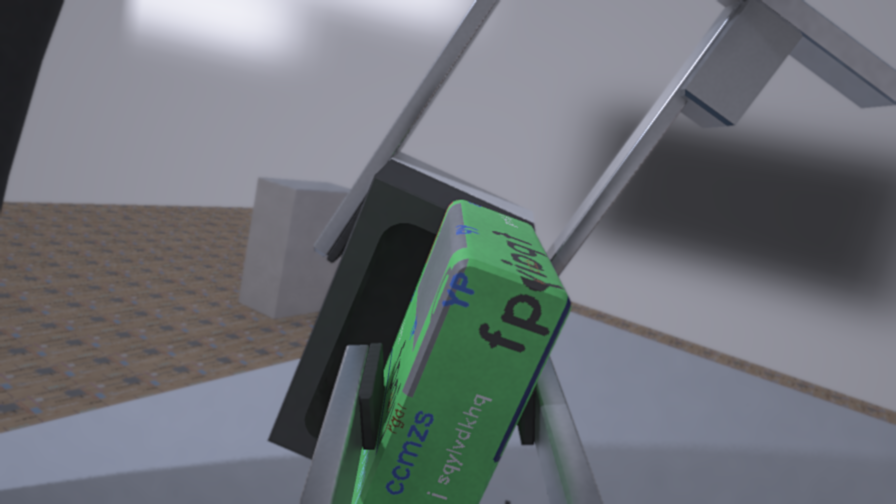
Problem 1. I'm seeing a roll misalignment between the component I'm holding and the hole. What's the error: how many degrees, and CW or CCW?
3° CCW
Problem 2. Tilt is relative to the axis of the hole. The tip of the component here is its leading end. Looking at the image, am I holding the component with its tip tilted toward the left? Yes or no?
Yes
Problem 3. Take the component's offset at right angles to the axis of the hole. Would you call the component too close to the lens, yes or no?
Yes
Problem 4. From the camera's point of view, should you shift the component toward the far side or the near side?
The far side
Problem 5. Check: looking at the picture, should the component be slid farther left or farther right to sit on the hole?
Farther left
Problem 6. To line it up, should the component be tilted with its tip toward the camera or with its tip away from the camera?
Tilt it 2° with its tip toward the camera.
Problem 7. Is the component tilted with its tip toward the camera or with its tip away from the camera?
It's tilted 2° with its tip away from the camera.
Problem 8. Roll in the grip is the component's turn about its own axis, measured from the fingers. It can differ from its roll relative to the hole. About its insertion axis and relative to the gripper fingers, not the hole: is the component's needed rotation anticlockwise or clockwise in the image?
anticlockwise
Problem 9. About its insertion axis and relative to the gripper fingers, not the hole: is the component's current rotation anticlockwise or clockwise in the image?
clockwise
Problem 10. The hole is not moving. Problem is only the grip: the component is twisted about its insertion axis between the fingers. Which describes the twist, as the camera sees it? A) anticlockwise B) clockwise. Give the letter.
B
